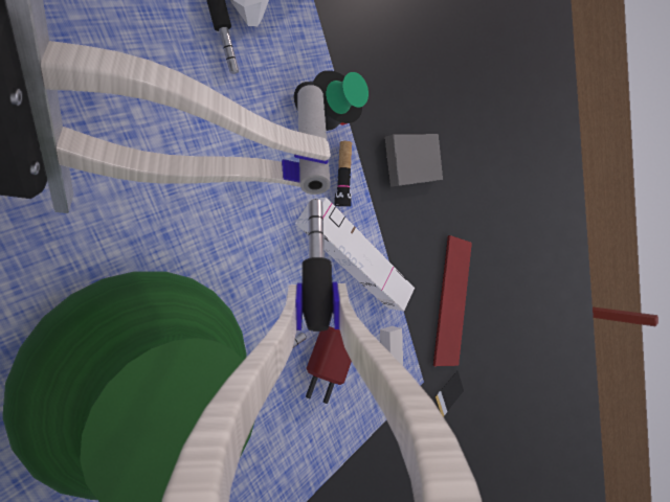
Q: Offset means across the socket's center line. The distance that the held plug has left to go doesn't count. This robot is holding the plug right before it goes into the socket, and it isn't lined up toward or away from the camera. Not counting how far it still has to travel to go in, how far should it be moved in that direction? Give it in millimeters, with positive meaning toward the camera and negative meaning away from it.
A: -2.0 mm
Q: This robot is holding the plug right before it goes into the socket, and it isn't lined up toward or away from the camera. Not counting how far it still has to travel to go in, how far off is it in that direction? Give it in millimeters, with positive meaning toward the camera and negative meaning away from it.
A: +2.0 mm
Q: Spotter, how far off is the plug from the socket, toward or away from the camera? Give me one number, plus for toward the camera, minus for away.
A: +2.0 mm
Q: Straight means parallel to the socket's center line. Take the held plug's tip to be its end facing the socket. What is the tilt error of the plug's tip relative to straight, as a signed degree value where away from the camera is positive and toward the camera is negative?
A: -3.3°
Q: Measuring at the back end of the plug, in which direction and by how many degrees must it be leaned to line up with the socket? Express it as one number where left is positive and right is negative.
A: -1.6°
